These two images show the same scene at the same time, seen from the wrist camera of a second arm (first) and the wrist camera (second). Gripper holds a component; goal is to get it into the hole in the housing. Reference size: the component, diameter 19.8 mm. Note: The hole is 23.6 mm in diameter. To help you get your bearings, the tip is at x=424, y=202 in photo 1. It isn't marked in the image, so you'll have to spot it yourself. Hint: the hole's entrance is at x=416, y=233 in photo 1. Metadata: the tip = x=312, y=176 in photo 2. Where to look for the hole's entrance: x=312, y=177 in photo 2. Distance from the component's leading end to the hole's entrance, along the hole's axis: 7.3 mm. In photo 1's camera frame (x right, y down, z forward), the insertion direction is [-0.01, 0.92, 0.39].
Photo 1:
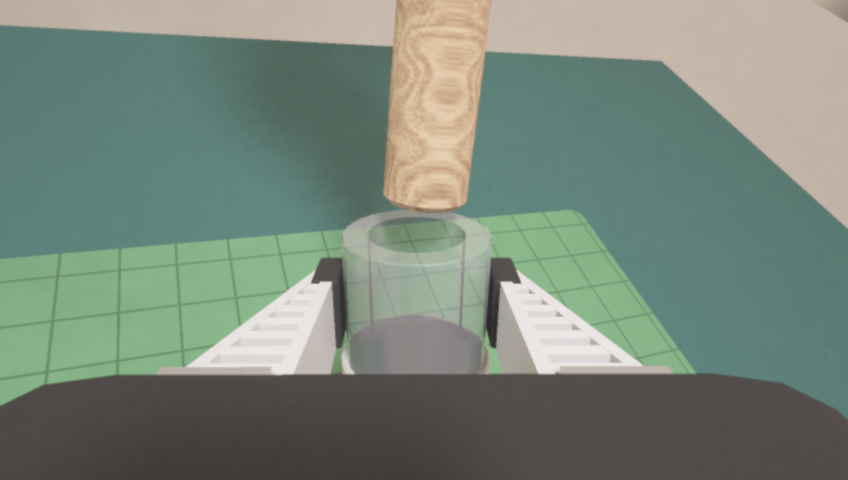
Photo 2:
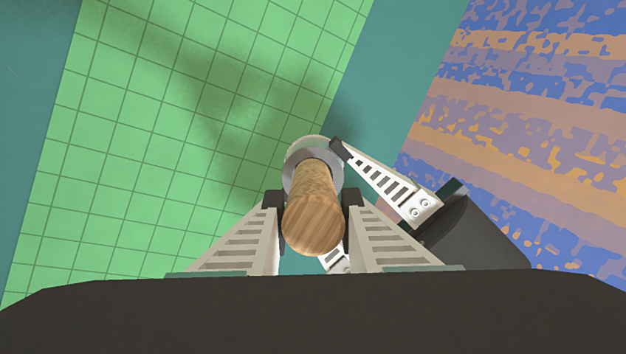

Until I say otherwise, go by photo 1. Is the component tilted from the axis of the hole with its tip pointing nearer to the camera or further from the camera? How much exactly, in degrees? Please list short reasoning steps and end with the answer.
If it were straight, the component would be seen about 72° from end-on
It's seen about 74° from end-on
Its back end leans 74 - 72 = 2° further from the camera, so its tip points nearer to the camera
Answer: Nearer, 2°
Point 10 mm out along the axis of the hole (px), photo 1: x=417, y=193
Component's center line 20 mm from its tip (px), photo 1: x=432, y=117
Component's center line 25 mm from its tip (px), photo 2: x=312, y=184
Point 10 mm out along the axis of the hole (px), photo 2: x=311, y=181
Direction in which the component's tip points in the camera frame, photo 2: [-0.01, -0.17, 0.99]
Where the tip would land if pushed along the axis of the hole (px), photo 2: x=312, y=173
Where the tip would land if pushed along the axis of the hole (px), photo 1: x=424, y=230

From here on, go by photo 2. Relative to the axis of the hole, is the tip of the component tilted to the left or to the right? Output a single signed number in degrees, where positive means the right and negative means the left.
-2
